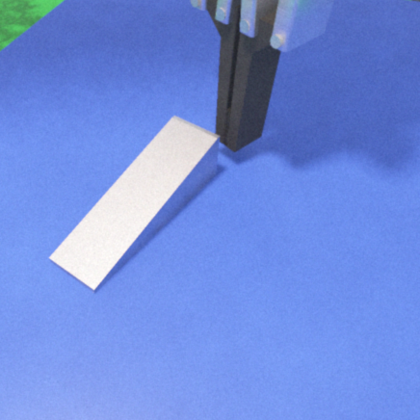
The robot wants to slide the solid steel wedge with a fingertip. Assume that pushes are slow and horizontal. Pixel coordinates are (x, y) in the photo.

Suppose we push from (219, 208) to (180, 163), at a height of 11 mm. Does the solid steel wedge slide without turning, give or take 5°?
No.
